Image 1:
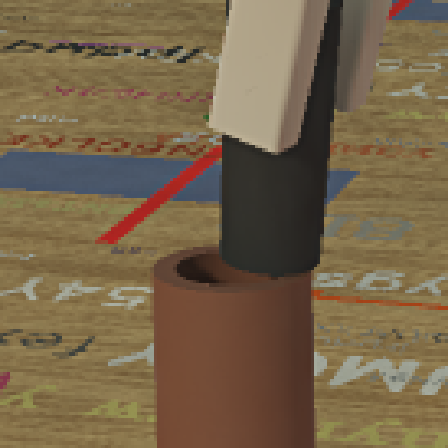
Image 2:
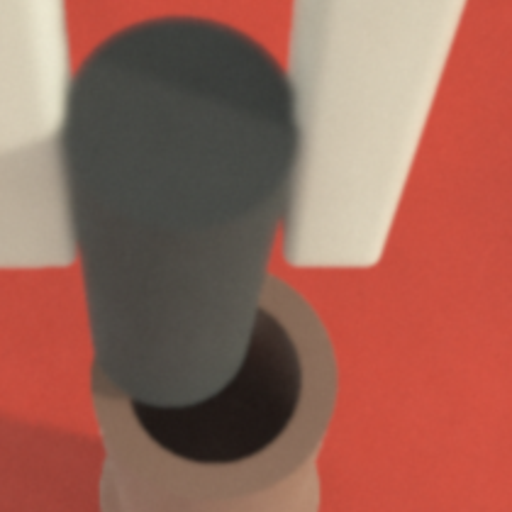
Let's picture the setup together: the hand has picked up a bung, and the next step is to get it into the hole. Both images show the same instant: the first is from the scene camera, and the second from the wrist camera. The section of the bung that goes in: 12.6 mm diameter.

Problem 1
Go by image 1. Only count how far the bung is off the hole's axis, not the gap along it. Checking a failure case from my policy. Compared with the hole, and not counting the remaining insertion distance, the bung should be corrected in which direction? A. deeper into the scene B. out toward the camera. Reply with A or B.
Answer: B
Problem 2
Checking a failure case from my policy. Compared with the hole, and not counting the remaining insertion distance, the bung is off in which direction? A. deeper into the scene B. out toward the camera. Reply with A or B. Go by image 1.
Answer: A
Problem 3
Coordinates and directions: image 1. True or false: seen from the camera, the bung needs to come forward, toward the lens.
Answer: True
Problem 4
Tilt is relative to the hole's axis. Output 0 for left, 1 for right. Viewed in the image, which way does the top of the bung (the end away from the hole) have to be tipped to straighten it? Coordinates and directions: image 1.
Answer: 0
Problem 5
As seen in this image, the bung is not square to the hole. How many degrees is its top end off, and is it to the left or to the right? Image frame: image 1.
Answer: 4 degrees, to the right
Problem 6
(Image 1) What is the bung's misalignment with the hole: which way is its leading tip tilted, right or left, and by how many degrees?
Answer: Left, 4 degrees
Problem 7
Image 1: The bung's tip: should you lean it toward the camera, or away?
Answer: toward
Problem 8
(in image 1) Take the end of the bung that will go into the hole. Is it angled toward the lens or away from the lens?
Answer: Away from the lens
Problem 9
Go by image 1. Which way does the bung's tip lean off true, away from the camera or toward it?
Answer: Away
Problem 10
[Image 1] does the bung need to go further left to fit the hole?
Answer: yes
